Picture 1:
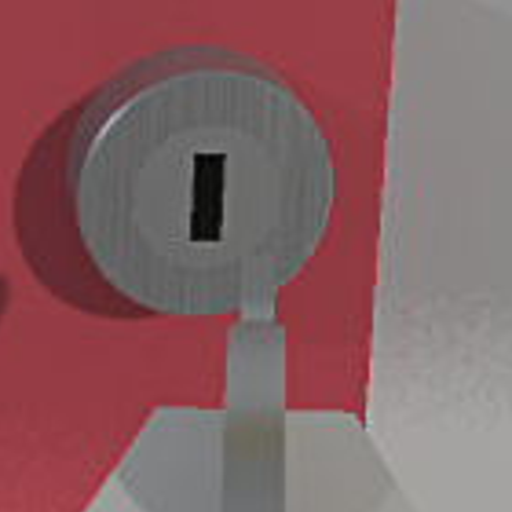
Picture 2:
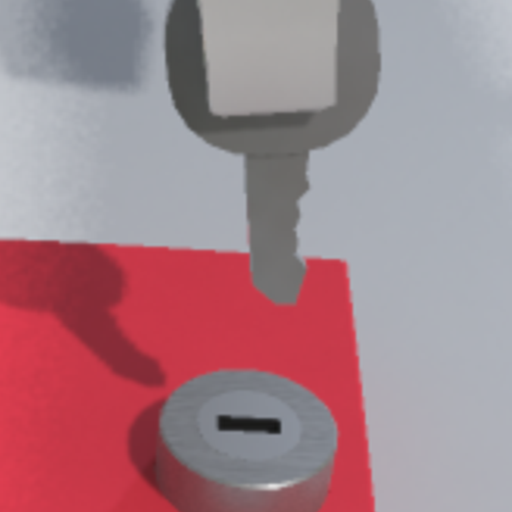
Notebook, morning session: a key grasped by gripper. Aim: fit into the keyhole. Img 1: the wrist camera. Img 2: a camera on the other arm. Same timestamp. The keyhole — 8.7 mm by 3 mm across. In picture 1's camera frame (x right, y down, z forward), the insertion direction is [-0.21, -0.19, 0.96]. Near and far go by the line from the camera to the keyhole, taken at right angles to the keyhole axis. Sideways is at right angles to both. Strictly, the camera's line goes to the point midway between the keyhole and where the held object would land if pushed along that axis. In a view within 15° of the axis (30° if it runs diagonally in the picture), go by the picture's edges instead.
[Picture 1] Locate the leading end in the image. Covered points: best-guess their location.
(258, 266)

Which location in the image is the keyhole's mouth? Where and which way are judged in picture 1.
(207, 197)

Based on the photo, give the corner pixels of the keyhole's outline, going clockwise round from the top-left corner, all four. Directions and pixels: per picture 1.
(194, 153), (226, 152), (221, 240), (189, 241)

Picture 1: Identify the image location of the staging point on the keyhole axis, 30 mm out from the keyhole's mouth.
(277, 338)

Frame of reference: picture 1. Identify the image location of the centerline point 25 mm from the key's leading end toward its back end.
(254, 463)

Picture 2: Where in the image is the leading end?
(285, 300)

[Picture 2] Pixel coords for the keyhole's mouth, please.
(249, 424)

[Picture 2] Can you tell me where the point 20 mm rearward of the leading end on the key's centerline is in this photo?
(277, 153)

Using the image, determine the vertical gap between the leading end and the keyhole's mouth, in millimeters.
21.7 mm

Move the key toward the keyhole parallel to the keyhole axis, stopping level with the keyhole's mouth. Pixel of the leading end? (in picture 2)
(266, 426)

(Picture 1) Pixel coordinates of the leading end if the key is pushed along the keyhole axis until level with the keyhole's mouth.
(210, 173)

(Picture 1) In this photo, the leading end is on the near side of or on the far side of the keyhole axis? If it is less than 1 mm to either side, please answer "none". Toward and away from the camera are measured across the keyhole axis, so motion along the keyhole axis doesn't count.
Near side

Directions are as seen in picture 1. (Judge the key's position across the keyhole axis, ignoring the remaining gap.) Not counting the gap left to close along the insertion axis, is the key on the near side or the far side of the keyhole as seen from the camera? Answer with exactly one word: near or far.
near

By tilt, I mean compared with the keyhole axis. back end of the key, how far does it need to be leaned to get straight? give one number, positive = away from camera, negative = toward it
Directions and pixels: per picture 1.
-1.7°

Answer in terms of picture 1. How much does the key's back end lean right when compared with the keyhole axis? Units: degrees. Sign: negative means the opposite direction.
-14.6

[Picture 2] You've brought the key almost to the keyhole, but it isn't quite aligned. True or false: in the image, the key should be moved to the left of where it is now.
True

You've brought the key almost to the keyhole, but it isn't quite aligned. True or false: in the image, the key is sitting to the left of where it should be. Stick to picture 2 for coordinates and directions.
False

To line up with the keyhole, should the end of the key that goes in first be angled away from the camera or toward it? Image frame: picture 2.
away

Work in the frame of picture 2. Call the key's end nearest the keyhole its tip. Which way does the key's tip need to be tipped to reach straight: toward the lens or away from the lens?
Away from the lens, by 11.1°.
